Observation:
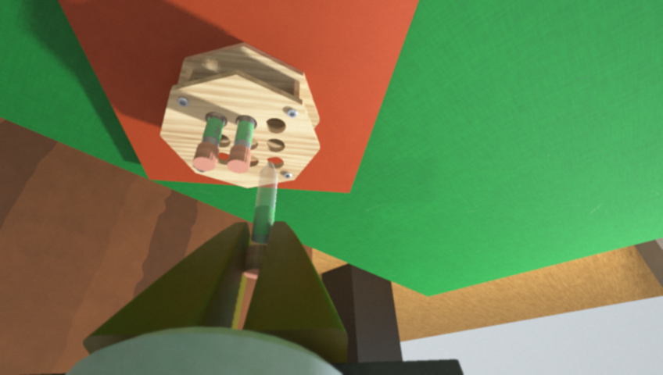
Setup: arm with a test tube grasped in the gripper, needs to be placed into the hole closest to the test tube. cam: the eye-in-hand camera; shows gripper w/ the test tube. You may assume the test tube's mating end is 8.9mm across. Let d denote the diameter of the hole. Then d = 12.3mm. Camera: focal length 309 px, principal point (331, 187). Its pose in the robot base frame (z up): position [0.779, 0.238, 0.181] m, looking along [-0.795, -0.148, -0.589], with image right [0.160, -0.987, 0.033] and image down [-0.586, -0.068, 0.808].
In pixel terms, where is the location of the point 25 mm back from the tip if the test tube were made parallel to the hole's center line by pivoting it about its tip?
(265, 203)
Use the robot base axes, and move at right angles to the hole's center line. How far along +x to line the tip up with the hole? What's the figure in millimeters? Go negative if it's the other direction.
-4
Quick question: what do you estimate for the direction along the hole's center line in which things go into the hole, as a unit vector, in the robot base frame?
[0.00, 0.00, -1.00]
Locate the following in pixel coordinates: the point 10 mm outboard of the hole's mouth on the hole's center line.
(274, 138)
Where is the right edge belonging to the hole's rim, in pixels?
(286, 127)
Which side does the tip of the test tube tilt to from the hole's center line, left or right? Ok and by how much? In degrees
0°
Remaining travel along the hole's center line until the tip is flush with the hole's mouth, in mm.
32 mm
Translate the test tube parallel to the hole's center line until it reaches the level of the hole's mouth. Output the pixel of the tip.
(274, 120)
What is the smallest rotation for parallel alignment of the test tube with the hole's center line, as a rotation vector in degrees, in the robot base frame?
[0, 0, 0]
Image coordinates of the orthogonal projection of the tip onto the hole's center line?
(271, 167)
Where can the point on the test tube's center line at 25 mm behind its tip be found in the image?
(265, 203)
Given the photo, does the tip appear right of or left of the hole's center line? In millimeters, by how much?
1 mm left
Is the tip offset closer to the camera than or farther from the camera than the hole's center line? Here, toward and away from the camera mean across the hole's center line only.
Closer
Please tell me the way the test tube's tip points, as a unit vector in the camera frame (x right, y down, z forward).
[-0.03, -0.81, 0.59]
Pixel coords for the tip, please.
(270, 162)
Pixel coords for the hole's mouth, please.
(275, 125)
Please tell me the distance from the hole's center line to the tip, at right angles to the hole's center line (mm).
4
